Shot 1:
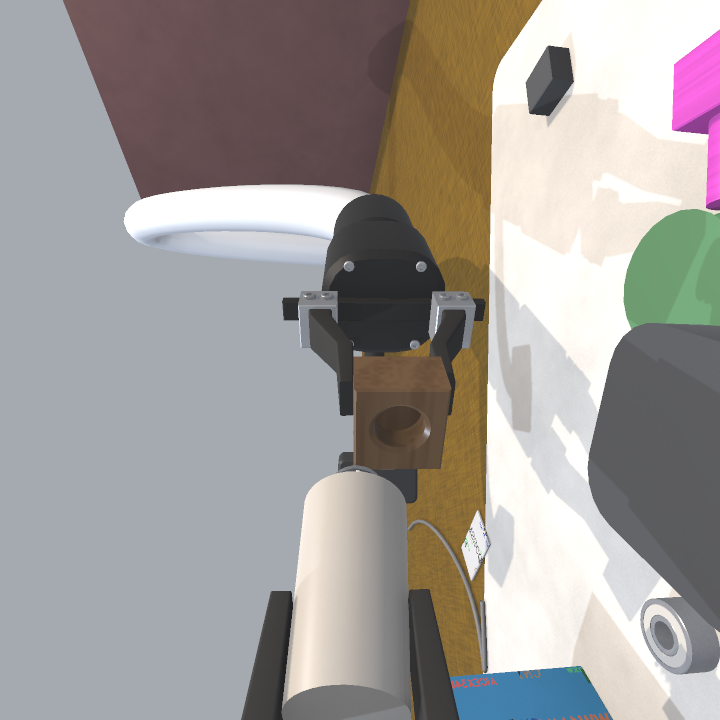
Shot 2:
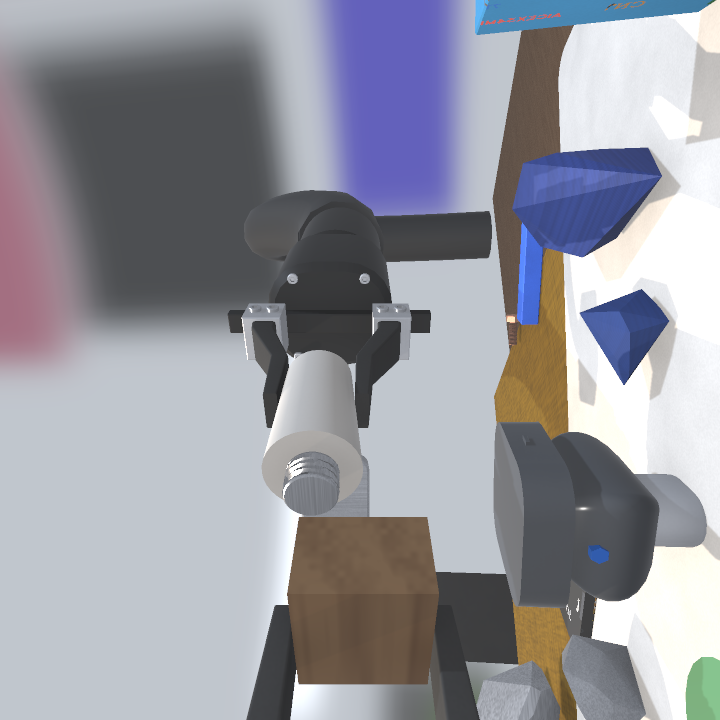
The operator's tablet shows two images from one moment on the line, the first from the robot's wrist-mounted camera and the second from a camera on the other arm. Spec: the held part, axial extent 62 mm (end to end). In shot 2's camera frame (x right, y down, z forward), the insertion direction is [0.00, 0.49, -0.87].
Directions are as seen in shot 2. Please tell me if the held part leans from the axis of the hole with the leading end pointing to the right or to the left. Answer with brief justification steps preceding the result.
Leading end at (310, 496)
50 mm back along its center line: (318, 396)
If it were straight, that would be at (323, 396)
The difference has a component of 5.7 px to the left
At about 2.73 px/mm, that's 5.7 / 2.73 = 2.1 mm
Its back end leans asin(2.1 / 50) = 2° that way, so its leading end points to the right
Answer: right

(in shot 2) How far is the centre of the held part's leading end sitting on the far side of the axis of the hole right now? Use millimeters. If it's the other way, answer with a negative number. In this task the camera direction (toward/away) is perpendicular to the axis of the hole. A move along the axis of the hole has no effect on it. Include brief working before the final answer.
Leading end at (310, 496), hole at (362, 564)
Gap along the axis ≈ 14.7 mm
Pushed straight in, it lands at (305, 540)
Its miss has a component of 21.0 px nearer to the camera
Scale that way ≈ 2.66 px/mm
Offset = 21.0 / 2.66 = 7.9 mm
Answer: -7.9
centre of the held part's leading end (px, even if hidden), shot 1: (356, 483)
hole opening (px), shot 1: (399, 430)
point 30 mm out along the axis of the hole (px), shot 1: (409, 500)
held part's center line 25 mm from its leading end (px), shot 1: (353, 552)
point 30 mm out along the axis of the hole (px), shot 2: (362, 481)
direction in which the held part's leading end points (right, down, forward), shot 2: [0.04, 0.49, -0.87]
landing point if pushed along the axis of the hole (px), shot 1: (356, 451)

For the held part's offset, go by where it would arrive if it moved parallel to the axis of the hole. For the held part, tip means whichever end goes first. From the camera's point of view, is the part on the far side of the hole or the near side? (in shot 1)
The far side

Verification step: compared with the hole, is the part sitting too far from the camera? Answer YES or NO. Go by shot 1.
YES
